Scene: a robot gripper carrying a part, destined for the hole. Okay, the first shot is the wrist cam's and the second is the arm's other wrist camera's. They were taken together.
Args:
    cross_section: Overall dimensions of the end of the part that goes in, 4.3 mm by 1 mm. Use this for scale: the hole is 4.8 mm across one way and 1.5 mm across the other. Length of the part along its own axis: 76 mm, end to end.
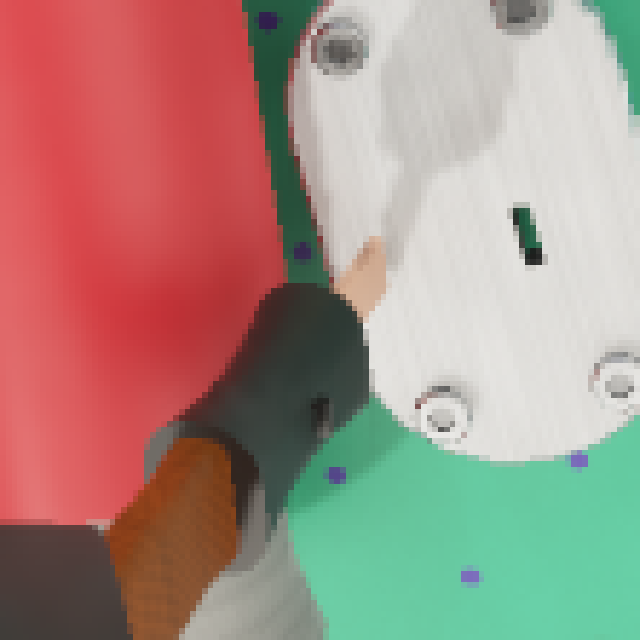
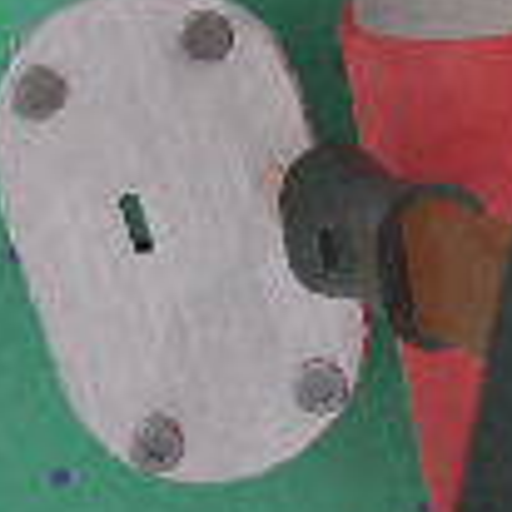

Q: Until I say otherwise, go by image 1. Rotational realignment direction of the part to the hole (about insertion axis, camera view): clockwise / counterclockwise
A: counterclockwise

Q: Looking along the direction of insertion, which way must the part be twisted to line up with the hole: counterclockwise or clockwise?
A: counterclockwise

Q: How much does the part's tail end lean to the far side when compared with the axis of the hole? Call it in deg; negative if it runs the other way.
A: 8.4

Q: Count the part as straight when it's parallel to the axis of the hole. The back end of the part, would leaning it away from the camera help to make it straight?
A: No

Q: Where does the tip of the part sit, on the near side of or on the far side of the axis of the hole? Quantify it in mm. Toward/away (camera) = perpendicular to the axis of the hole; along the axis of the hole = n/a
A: Far side, 3.3 mm

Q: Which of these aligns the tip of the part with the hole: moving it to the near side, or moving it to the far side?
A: Near side

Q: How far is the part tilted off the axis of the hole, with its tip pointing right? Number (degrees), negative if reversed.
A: 13.5

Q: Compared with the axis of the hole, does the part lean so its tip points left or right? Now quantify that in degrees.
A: Right, 13.5°

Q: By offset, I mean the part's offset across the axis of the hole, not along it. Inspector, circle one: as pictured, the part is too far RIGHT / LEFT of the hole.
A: Left

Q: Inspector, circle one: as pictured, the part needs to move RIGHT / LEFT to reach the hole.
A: Right
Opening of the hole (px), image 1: (527, 235)
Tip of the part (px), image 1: (379, 262)
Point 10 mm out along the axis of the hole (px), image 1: (524, 285)
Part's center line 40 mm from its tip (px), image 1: (166, 551)
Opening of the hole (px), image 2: (136, 223)
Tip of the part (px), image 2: (274, 190)
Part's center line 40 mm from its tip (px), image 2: (474, 283)
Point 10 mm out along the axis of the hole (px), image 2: (139, 265)
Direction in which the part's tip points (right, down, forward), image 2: [-0.39, 0.04, 0.92]
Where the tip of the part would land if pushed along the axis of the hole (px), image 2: (272, 185)
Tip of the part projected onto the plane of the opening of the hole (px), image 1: (381, 256)
